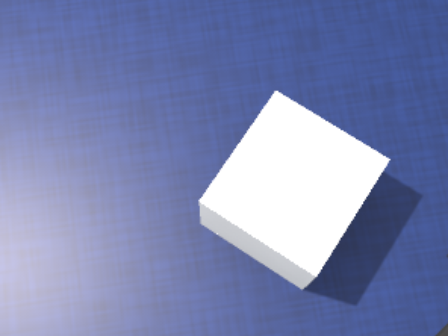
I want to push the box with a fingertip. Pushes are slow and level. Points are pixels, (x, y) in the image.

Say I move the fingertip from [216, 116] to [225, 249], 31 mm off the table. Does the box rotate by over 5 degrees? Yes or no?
Yes
